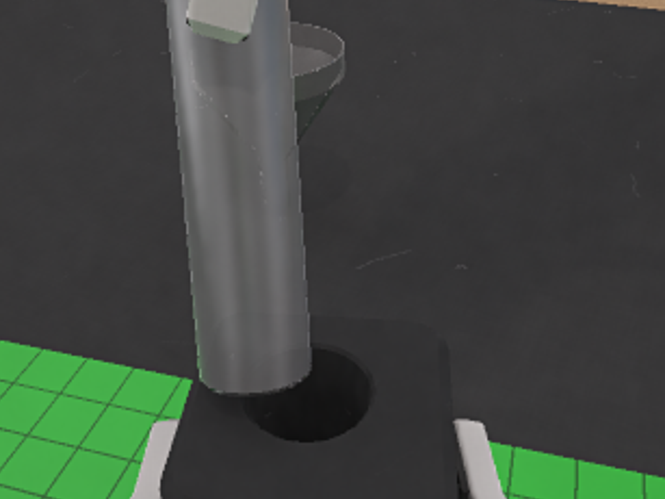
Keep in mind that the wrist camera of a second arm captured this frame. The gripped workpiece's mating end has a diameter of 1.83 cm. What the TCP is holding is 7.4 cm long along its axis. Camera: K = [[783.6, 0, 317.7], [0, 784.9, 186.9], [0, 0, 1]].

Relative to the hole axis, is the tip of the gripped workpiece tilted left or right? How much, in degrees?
right, 1.2°
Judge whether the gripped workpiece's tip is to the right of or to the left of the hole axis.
left
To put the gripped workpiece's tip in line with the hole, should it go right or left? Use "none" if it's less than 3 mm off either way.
right
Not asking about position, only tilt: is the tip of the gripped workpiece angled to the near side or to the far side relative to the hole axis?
near side
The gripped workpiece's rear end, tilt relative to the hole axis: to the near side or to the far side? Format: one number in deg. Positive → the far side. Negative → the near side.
21.7
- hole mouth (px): (307, 388)
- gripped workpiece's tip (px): (256, 375)
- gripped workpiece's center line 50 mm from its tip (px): (232, 66)
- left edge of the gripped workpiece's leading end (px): (205, 379)
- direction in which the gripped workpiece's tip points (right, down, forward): [0.06, 0.98, 0.17]
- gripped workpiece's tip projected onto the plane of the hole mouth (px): (257, 394)
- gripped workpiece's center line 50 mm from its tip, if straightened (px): (235, 95)
